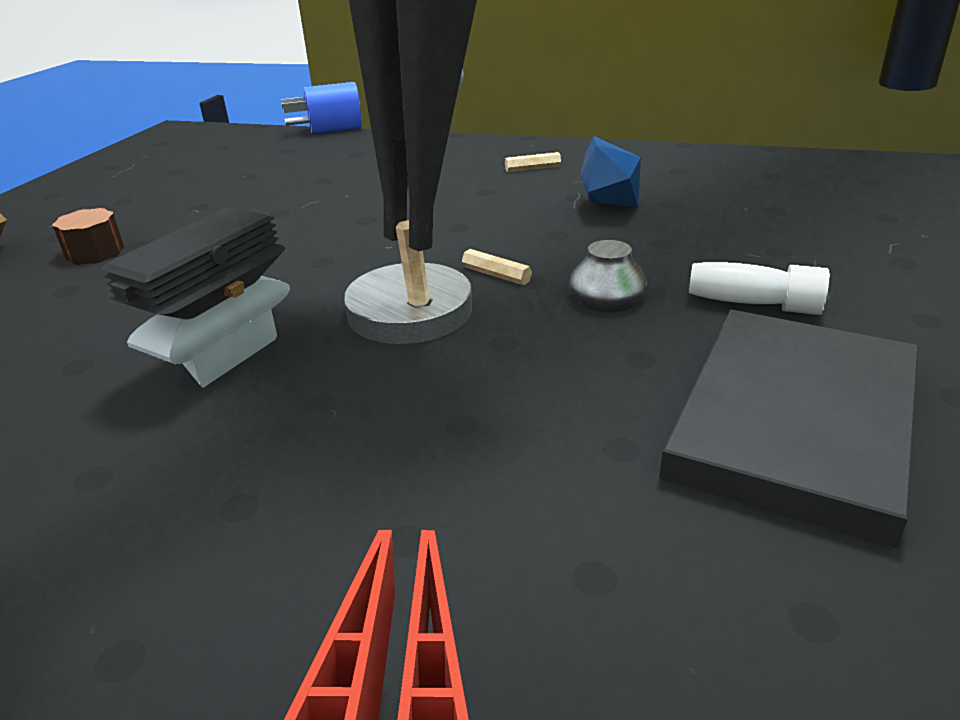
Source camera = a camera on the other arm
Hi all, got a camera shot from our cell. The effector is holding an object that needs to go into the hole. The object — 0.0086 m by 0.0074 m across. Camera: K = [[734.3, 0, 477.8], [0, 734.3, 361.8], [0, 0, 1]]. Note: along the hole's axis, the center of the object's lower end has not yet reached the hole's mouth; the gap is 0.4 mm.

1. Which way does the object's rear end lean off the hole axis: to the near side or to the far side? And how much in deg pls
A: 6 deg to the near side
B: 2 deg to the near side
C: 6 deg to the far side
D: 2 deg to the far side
B

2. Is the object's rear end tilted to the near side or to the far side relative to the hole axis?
near side

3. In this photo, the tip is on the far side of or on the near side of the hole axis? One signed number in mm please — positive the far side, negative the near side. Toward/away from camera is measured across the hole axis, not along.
0

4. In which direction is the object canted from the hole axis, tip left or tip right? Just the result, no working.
right

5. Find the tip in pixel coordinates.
[419, 300]

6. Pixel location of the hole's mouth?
[420, 301]

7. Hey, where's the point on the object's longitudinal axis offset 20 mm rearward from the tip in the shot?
[412, 255]

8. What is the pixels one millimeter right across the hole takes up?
2.5

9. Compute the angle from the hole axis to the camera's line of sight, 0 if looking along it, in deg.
62

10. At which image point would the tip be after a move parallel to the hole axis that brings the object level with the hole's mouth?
[419, 301]

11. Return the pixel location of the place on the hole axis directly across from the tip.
[420, 300]

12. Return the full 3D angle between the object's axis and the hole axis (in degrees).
4
